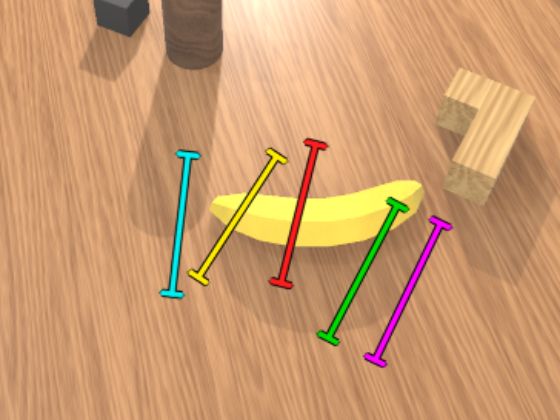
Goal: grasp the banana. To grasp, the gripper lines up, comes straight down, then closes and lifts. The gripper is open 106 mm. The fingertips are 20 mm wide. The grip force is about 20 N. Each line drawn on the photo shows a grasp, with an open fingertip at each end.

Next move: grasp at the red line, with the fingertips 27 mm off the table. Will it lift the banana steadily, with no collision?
No
